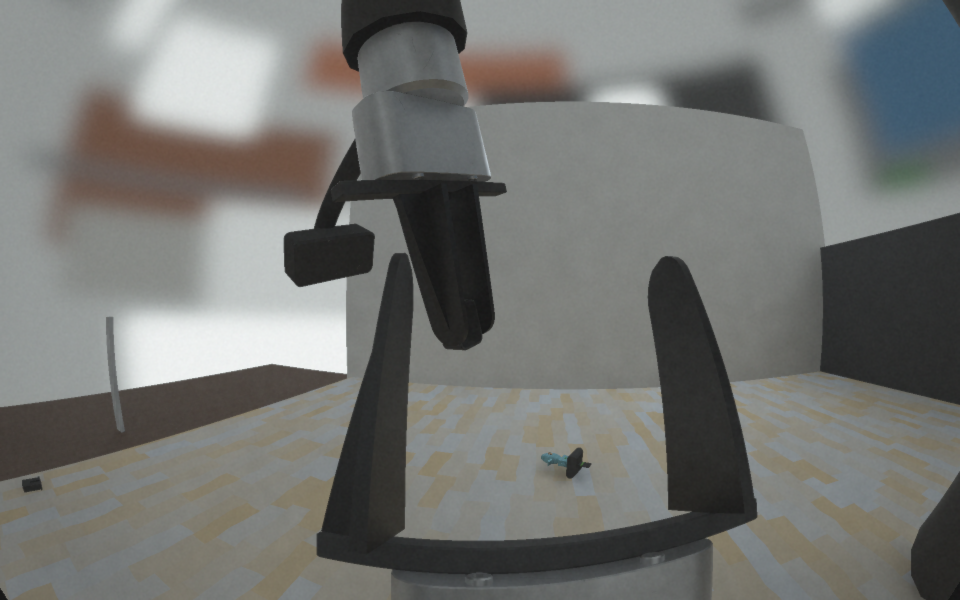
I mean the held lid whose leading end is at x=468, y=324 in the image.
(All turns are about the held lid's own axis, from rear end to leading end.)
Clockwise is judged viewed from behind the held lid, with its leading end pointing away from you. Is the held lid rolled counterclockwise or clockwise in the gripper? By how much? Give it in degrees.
1 deg clockwise
